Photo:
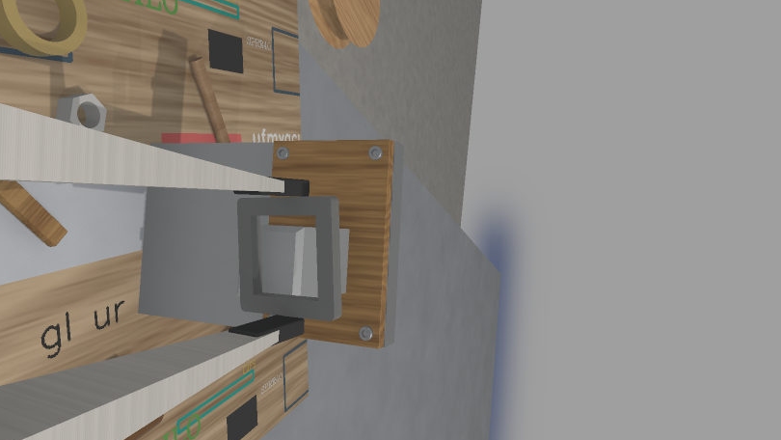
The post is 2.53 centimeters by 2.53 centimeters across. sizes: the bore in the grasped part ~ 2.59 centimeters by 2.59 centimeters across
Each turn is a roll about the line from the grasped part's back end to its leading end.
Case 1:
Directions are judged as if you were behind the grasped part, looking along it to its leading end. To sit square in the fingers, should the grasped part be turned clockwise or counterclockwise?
Clockwise
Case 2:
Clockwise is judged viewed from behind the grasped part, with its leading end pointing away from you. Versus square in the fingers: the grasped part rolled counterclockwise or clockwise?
Counterclockwise
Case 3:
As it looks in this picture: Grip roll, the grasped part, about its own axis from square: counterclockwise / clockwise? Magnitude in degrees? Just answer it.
Counterclockwise, 3 deg
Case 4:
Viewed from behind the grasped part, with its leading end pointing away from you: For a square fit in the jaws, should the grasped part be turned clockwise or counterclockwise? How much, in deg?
Clockwise, 3 deg
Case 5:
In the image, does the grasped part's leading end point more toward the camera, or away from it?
Away
